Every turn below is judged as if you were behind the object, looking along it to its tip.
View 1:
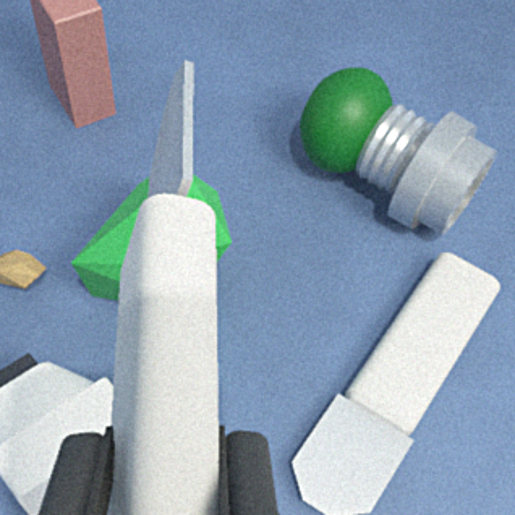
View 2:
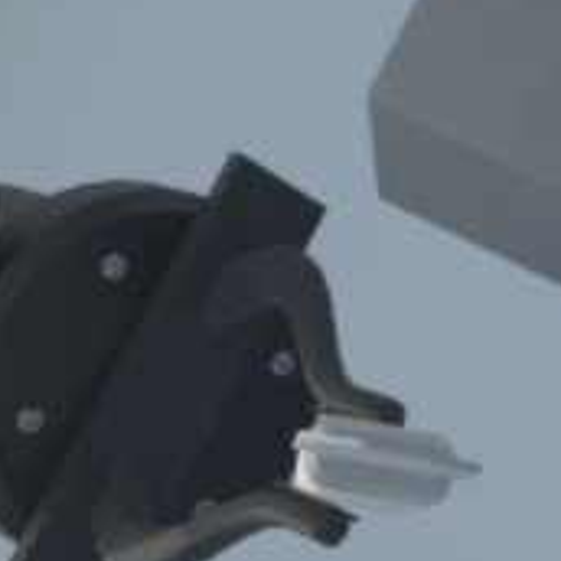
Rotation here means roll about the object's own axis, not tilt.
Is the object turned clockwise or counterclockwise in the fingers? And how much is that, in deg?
Clockwise, 16°
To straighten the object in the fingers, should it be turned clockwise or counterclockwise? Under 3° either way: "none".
Counterclockwise
